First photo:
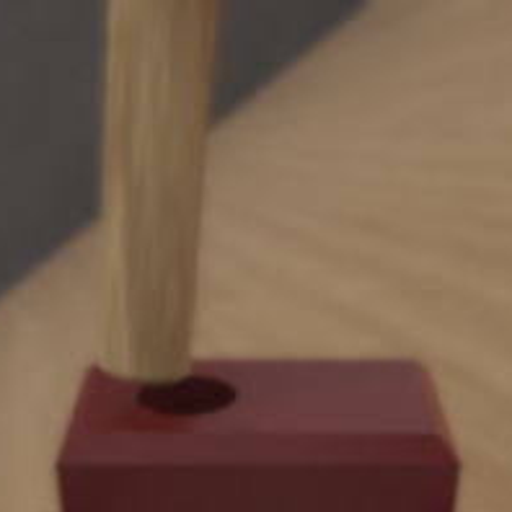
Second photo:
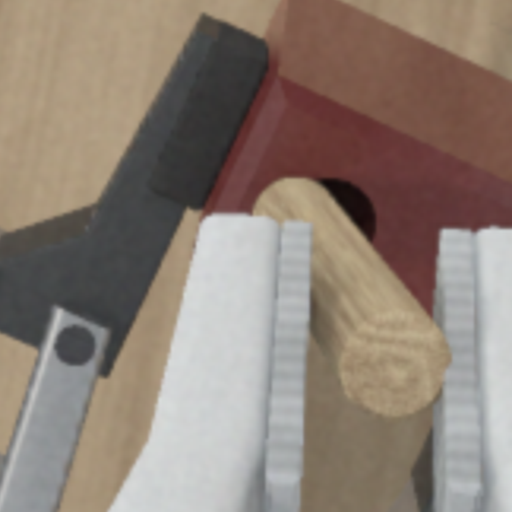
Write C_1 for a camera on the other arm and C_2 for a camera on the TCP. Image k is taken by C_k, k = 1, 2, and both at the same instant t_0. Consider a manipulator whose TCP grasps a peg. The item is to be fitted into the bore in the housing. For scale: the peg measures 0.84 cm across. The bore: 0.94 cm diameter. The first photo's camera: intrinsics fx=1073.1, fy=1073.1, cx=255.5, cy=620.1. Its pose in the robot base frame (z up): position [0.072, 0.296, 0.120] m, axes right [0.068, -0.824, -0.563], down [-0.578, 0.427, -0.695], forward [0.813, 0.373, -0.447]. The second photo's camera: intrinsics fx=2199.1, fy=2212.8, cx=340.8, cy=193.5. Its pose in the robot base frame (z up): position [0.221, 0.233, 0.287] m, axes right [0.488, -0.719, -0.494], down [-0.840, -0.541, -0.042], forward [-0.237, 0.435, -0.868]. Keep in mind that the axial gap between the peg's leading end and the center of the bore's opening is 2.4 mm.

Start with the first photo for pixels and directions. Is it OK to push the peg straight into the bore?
Not yet. Swing the peg's tail end 6° left and 8° towards the camera, pivoting on its leading end. Shift the peg 3.8 mm right. Then guide it straight in.
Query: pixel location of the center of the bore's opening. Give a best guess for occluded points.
(187, 395)
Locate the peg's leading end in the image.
(144, 372)
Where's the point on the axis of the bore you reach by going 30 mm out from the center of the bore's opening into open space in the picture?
(172, 29)
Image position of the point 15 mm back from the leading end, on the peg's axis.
(153, 198)
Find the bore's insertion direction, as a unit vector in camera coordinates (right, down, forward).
[0.00, 0.82, 0.58]
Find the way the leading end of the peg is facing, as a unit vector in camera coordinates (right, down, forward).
[-0.10, 0.89, 0.45]
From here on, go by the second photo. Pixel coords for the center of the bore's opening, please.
(330, 222)
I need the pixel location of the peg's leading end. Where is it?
(293, 218)
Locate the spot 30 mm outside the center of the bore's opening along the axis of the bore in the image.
(327, 319)
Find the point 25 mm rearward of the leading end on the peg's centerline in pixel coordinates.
(330, 270)
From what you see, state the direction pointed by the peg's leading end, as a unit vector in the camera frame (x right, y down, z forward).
[-0.15, -0.17, 0.97]
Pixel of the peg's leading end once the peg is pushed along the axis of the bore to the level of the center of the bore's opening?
(294, 211)
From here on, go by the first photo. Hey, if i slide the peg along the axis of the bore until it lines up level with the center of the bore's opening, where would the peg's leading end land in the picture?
(146, 397)
